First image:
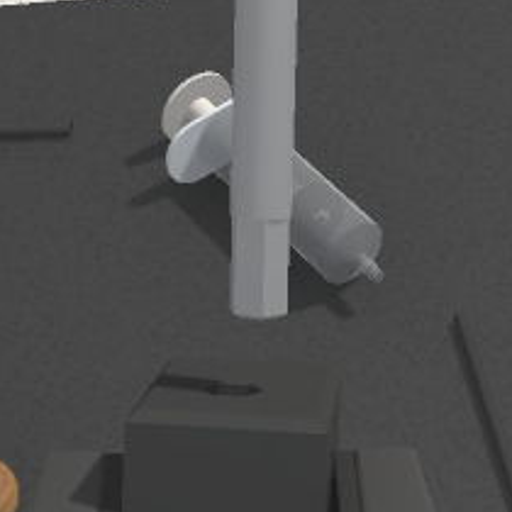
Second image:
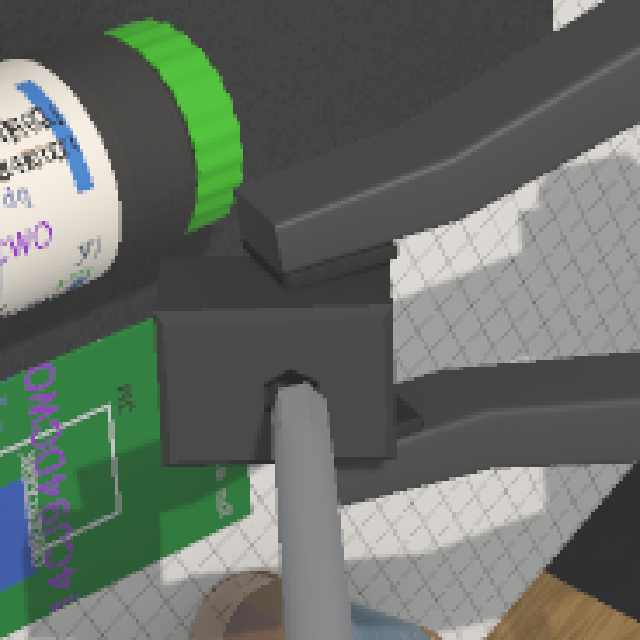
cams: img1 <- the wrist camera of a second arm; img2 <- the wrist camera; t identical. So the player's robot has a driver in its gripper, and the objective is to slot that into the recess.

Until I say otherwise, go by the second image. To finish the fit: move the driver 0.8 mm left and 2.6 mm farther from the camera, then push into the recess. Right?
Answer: No. Tilt the driver's tail end 2° left, pivoting on its tip. Turn it 16° counterclockwise, as seen from its tail end. Then make that move, and push it straight in.
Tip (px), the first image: [258, 314]
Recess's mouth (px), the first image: [230, 388]
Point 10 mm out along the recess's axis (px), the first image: [234, 289]
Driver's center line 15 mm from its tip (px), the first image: [262, 164]
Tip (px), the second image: [298, 405]
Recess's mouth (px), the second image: [291, 397]
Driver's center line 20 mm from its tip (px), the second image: [306, 491]
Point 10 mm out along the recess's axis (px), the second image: [291, 436]
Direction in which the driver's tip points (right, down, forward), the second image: [-0.09, -0.37, 0.92]
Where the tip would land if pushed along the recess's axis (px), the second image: [299, 376]
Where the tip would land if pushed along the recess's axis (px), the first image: [255, 391]
